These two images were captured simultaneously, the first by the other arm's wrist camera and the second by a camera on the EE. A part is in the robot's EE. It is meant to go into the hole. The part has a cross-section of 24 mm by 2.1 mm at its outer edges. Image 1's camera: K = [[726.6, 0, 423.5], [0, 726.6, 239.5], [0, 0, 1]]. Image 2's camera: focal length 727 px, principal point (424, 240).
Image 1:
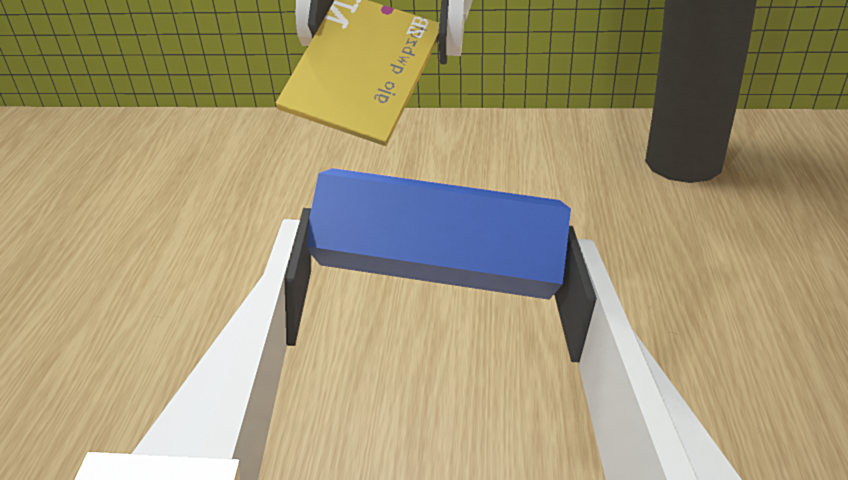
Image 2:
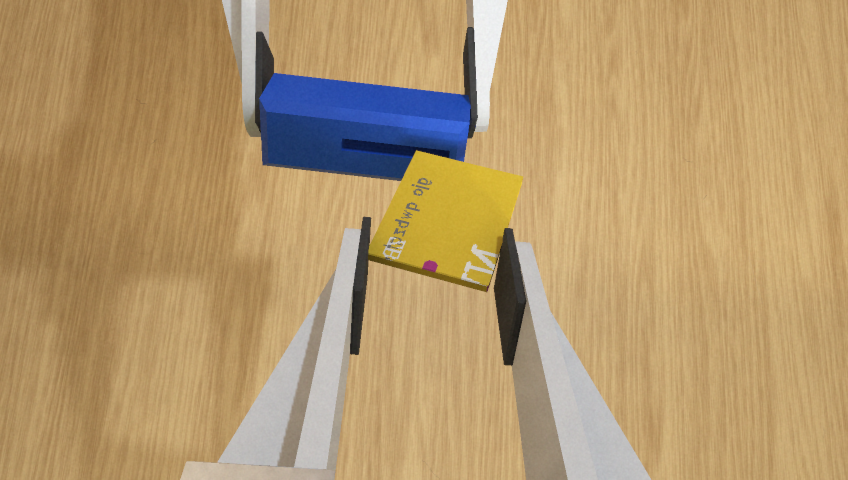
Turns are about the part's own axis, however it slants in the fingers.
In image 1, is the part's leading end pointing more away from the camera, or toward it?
Toward
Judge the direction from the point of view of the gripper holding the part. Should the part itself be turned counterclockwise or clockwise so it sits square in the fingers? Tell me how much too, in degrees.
2° clockwise
